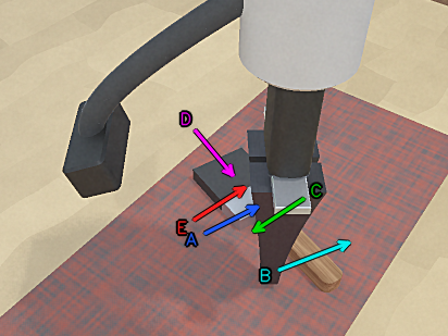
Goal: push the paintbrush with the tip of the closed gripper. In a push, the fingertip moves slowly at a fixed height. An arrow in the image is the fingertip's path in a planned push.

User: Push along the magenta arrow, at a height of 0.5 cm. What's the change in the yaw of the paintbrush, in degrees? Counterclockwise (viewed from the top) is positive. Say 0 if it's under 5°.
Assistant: 0
